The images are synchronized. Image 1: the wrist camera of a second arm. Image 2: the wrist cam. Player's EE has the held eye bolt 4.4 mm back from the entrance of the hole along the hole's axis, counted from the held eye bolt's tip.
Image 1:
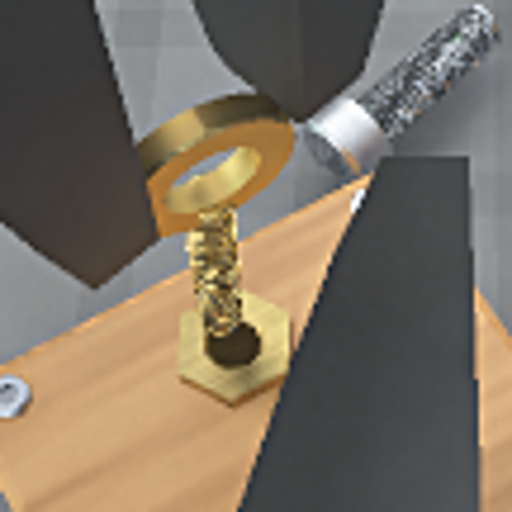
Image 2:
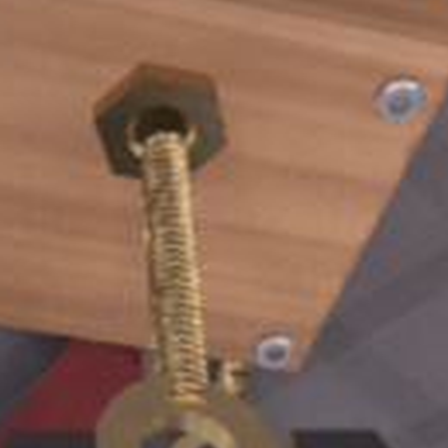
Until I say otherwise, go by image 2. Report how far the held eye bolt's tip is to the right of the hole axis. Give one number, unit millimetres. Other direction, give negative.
0

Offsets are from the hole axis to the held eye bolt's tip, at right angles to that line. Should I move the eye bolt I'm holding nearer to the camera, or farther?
I should move it farther.

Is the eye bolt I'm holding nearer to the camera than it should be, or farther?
It's nearer than it should be.

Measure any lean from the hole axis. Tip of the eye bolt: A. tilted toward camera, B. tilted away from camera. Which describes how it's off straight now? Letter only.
A

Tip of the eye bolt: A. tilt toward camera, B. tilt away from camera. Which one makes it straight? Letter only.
B

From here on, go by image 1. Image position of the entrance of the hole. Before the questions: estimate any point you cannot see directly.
(233, 342)

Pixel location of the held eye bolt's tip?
(220, 317)

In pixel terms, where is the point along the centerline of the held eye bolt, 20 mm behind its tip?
(213, 247)

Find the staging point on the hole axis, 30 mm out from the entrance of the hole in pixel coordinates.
(195, 213)

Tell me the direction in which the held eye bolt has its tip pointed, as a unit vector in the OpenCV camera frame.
[-0.10, 0.37, 0.92]

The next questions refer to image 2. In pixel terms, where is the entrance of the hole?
(161, 133)

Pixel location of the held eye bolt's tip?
(164, 148)

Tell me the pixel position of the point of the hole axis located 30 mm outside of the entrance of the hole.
(176, 340)

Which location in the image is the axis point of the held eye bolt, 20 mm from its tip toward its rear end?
(175, 304)

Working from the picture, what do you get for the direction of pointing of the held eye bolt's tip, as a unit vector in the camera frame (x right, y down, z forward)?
[-0.02, -0.88, 0.47]

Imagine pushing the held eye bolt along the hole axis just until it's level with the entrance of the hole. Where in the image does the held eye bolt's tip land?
(162, 121)

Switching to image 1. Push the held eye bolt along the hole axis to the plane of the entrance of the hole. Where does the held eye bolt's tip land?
(225, 333)

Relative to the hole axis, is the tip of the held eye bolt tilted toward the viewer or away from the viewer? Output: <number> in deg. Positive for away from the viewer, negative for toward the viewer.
7

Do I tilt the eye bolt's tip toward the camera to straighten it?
Yes.

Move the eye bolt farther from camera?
No

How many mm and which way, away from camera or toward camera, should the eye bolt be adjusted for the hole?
1 mm toward the camera.
